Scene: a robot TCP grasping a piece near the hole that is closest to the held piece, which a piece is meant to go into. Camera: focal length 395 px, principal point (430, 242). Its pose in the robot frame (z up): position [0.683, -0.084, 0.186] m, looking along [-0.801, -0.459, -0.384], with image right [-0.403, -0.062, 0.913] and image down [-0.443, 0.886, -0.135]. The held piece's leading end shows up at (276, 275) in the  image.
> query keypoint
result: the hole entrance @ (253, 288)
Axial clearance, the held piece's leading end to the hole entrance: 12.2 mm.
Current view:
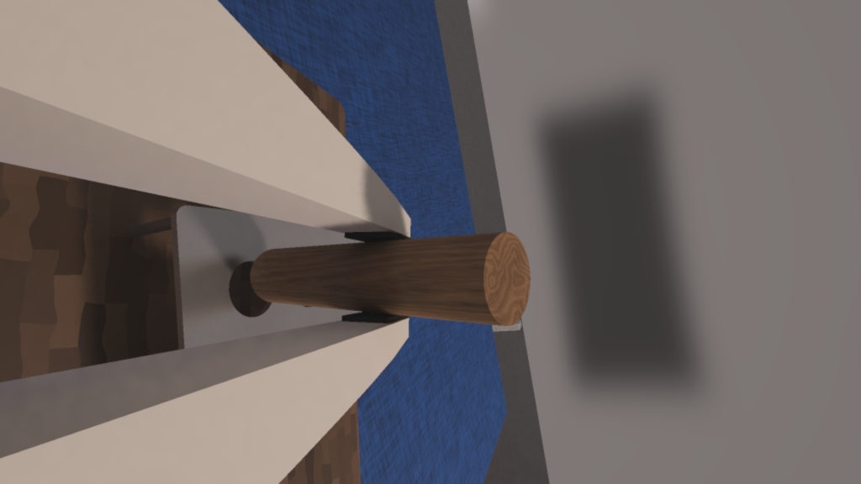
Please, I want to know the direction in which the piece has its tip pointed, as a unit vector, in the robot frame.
[-0.23, -0.21, -0.95]
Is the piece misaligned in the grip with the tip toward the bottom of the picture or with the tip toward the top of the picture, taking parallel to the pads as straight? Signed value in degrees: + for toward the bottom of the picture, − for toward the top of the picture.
0
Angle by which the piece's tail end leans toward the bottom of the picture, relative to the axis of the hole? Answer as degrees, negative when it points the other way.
5
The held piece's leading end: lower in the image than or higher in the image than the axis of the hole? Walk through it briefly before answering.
Tip at (276, 275), hole at (253, 288)
Gap along the axis ≈ 12.2 mm
Pushed straight in, it lands at (257, 278)
Its miss has a component of 10.1 px toward the top of the picture
Scale that way ≈ 2.14 px/mm
Offset = 10.1 / 2.14 = 4.7 mm
Answer: Higher
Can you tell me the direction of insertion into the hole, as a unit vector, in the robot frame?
[0.00, 0.00, -1.00]
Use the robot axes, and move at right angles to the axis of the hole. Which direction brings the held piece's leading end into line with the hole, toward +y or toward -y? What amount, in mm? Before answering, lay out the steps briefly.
Move toward the bottom of the picture ≈ 4.7 mm, along [-0.45, 0.89, 0.00]
Move further from the camera ≈ -2.9 mm, along [-0.89, -0.45, 0.00]
y: 4.7 × 0.89 + -2.9 × -0.45 = 5.5 mm
Answer: +y, 5.5 mm
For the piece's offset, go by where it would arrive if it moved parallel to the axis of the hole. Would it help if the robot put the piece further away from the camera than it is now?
No
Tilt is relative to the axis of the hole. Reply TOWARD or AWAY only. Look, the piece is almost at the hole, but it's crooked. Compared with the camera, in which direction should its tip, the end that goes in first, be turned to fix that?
TOWARD
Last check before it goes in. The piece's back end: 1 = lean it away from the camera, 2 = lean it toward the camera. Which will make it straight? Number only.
1
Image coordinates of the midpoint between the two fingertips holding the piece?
(389, 276)
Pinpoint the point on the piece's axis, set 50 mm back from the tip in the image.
(344, 276)
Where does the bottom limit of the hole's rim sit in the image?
(256, 316)
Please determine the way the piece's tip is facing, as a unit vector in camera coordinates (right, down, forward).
[-0.76, 0.05, 0.65]
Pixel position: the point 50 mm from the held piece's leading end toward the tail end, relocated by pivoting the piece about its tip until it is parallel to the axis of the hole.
(369, 262)
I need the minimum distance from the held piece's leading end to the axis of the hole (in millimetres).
5.6 mm
